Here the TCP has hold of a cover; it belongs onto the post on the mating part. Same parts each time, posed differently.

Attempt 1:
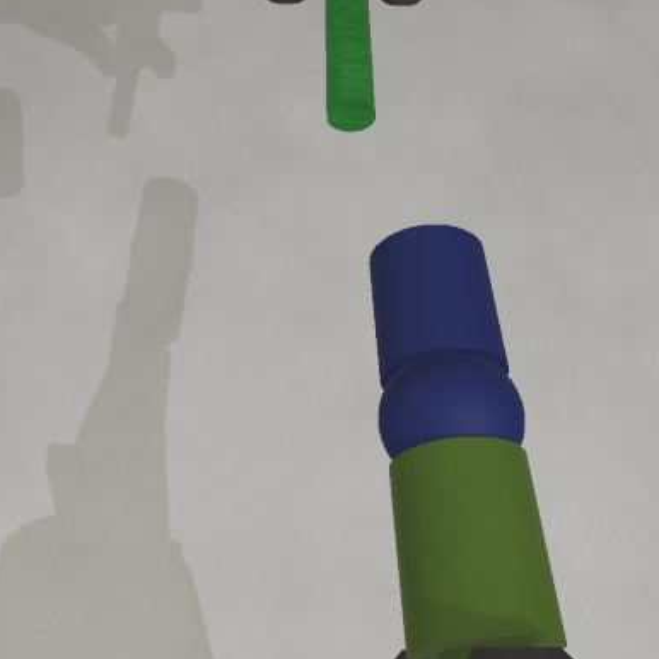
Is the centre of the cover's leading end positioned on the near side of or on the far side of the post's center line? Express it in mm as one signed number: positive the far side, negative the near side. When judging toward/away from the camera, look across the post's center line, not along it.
19.9

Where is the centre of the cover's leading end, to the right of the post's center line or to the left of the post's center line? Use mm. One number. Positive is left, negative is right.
-8.6

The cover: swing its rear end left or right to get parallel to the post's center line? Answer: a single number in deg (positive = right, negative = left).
-2.5

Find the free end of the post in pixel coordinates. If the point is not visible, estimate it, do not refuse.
[351, 117]

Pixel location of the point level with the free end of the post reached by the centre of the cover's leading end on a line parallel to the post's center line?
[420, 195]

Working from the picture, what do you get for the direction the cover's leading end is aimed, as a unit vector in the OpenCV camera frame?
[-0.05, -0.74, 0.67]

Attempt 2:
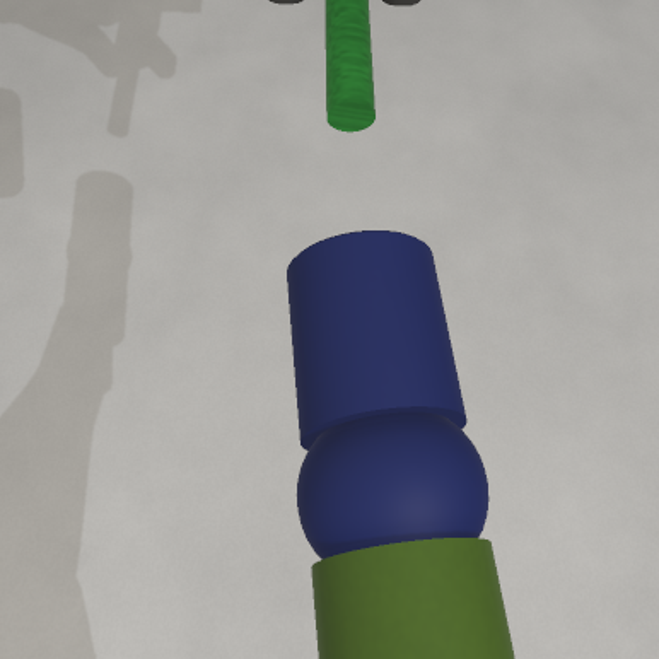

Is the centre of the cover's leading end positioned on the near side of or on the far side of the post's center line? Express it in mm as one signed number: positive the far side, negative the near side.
-1.9

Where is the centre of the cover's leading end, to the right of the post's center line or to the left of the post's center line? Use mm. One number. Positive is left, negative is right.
-0.3

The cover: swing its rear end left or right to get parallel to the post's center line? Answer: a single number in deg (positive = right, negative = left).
-5.3

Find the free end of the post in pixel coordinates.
[351, 117]

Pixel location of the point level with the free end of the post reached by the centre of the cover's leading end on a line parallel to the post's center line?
[353, 108]

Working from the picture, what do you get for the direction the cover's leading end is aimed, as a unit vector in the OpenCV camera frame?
[-0.11, -0.80, 0.59]

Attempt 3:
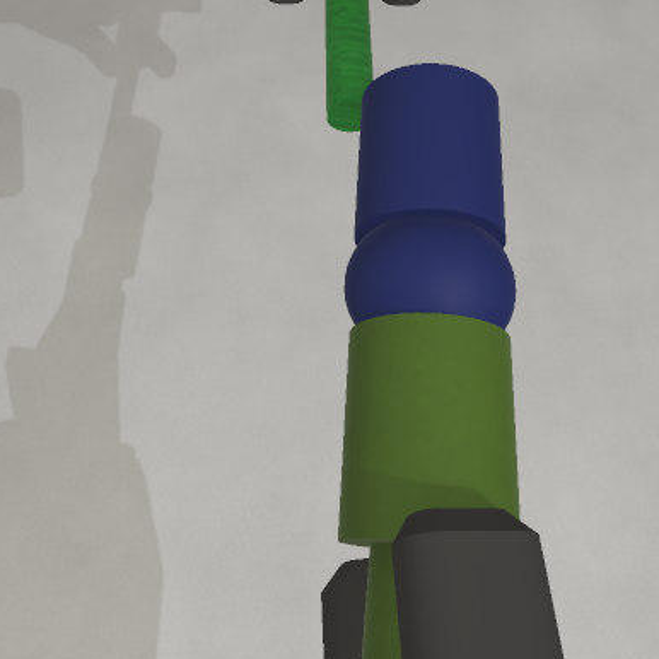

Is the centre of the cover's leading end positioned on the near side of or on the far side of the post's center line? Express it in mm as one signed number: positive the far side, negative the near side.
-5.7

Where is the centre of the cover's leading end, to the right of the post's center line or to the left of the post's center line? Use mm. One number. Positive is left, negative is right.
-9.6

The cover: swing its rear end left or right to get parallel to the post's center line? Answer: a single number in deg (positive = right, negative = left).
5.2

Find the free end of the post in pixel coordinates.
[351, 117]

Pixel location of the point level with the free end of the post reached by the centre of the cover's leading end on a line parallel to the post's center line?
[427, 83]

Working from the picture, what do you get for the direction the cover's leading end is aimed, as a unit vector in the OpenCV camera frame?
[0.06, -0.85, 0.52]

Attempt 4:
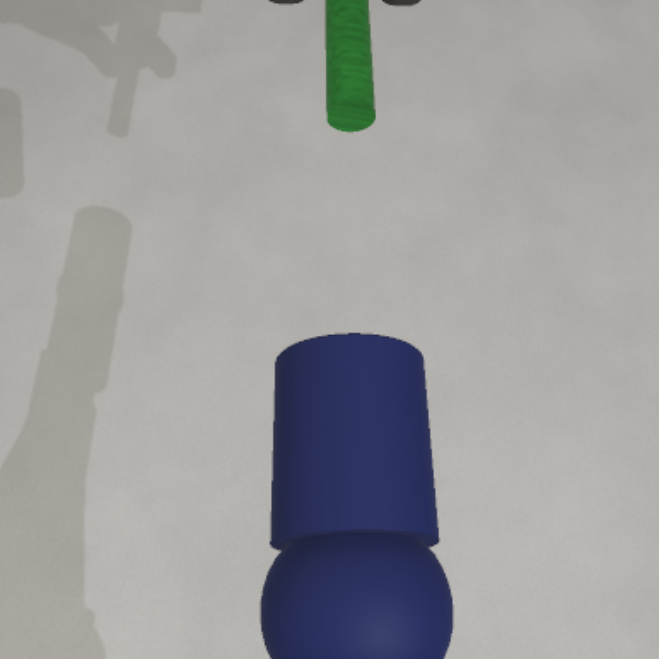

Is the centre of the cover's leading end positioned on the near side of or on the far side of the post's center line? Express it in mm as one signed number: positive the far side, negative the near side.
3.7

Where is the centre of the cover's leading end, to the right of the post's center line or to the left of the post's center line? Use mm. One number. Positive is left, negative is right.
1.1

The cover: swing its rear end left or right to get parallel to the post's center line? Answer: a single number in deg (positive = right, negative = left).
0.0

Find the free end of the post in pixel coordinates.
[351, 117]

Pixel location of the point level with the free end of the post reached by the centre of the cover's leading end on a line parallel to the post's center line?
[342, 135]

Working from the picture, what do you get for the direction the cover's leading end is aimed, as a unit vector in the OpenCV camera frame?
[-0.02, -0.81, 0.59]

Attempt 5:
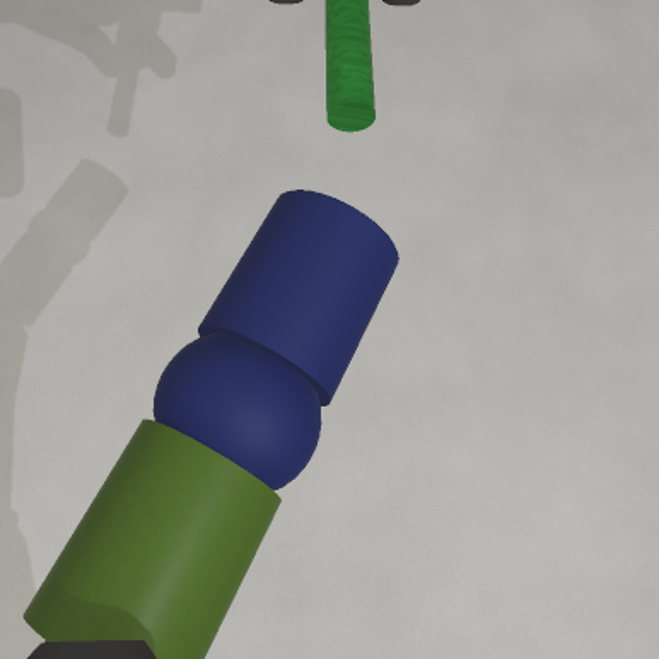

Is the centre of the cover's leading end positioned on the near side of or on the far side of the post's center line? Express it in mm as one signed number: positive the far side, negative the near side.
1.6

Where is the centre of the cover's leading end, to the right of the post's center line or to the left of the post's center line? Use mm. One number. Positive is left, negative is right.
2.0

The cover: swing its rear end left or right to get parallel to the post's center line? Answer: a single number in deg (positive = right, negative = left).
27.5

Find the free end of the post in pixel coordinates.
[351, 117]

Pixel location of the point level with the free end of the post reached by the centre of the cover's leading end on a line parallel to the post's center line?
[335, 125]

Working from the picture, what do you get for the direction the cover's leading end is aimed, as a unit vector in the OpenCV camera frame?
[0.45, -0.74, 0.50]

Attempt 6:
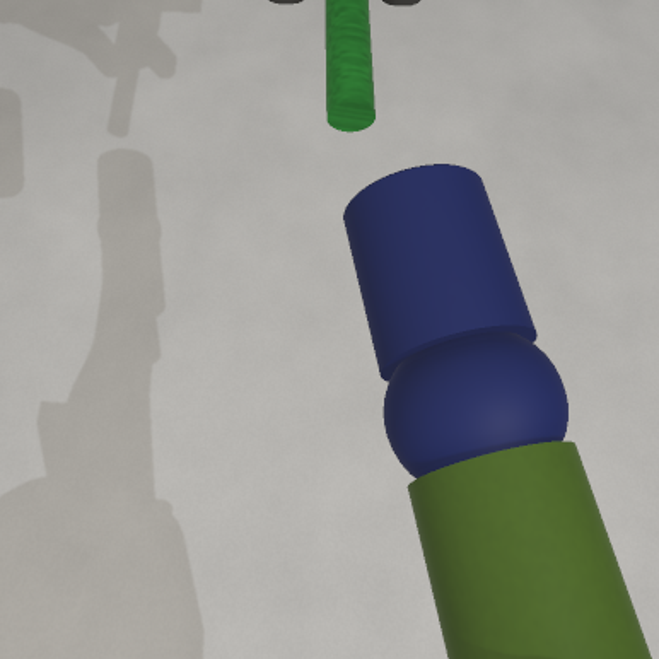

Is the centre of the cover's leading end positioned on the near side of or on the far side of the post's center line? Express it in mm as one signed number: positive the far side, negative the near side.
-3.6

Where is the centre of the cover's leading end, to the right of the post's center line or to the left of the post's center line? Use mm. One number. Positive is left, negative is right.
-6.6

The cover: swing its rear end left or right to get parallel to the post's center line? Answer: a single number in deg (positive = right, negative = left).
-10.4

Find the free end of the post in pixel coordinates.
[351, 117]

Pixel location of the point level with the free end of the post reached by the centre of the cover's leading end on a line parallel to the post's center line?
[403, 96]

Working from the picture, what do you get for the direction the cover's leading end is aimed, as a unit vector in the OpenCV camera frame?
[-0.20, -0.82, 0.54]

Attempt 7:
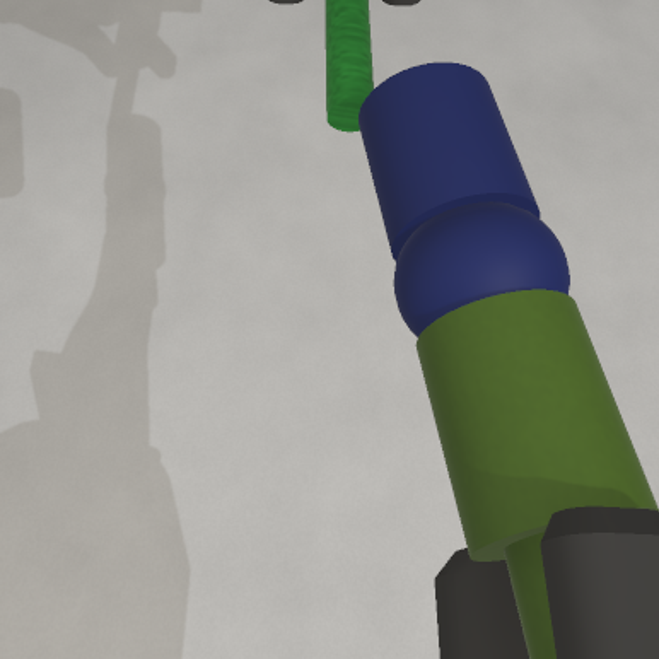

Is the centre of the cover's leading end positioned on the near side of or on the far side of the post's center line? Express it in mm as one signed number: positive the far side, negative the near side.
-5.2

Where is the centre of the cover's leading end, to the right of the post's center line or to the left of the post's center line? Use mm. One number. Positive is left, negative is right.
-8.9

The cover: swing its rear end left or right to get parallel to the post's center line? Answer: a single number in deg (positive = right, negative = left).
-9.4

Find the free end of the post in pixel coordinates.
[351, 117]

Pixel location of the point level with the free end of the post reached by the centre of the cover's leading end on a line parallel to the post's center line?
[421, 86]

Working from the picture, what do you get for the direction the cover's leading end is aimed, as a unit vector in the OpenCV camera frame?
[-0.18, -0.78, 0.60]
